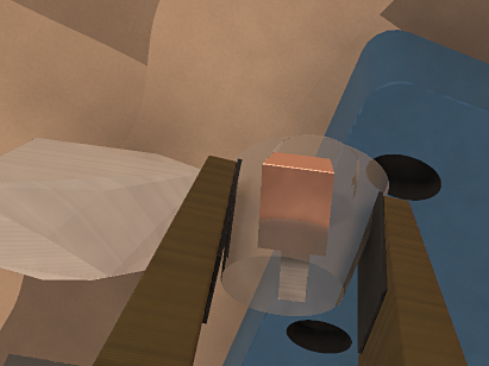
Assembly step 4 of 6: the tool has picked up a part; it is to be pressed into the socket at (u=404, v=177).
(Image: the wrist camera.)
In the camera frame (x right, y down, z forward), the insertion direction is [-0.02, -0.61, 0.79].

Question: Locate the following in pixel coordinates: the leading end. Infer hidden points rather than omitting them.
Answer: x=316, y=159
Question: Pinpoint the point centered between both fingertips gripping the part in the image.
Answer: x=302, y=207
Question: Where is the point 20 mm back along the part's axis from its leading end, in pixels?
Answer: x=303, y=207
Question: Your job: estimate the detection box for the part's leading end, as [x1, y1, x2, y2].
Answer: [275, 135, 357, 182]
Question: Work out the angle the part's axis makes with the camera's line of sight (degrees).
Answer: 25 deg
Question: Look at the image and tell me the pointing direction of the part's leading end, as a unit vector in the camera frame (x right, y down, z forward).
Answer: [0.04, -0.49, 0.87]
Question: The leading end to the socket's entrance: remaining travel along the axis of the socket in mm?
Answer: 15.6 mm
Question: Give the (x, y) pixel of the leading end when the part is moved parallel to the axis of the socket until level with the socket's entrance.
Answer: x=319, y=118
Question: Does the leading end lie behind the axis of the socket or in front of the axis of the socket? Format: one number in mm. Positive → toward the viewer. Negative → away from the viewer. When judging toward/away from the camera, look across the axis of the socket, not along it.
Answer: 14.8
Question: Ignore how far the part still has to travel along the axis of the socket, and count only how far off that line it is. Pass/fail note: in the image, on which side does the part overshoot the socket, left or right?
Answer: Left
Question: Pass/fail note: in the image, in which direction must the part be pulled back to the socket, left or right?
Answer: Right
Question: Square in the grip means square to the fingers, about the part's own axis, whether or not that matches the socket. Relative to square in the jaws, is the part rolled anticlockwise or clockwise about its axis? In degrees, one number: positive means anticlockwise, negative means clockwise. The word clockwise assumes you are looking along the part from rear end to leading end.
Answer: 9
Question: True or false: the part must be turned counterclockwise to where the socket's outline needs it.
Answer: False
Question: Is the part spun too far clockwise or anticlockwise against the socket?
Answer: anticlockwise
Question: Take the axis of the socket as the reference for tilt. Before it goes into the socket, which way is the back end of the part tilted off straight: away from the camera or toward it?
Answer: The back end is tilted 9° toward the camera.
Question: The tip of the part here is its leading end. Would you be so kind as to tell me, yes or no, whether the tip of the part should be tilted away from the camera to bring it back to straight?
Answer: No
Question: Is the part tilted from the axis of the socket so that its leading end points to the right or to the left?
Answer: Right
